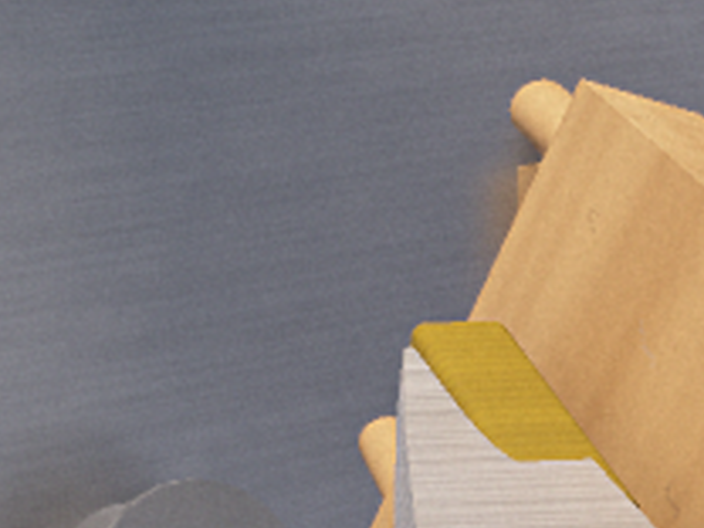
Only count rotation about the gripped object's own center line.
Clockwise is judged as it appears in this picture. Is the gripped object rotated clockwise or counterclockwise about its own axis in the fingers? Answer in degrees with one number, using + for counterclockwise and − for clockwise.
-17.3
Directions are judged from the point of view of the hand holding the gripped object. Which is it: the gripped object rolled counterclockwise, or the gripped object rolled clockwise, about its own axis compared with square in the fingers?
Clockwise
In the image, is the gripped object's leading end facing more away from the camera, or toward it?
Away
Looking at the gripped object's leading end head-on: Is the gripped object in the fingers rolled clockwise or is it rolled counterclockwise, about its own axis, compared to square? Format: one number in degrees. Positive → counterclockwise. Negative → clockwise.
+17.3
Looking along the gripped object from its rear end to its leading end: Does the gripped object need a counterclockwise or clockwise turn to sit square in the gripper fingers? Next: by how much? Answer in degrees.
Counterclockwise, 17.3°
